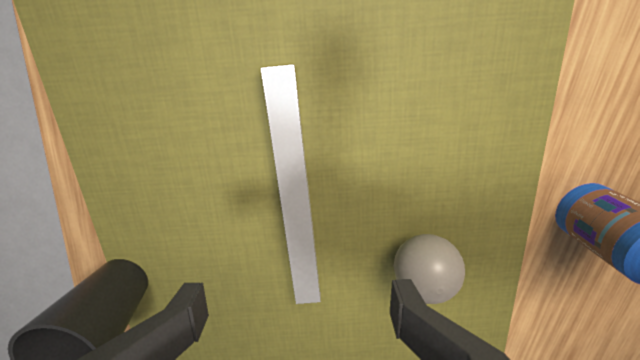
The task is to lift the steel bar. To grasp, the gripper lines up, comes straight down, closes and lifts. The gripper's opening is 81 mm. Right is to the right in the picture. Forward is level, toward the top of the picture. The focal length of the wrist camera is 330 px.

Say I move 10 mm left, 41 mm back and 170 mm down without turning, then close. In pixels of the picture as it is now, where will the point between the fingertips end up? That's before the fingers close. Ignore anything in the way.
(298, 207)

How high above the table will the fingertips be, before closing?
7 mm

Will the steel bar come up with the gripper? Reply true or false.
true

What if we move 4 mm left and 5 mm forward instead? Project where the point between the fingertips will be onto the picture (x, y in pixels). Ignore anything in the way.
(287, 288)

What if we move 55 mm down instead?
(303, 232)
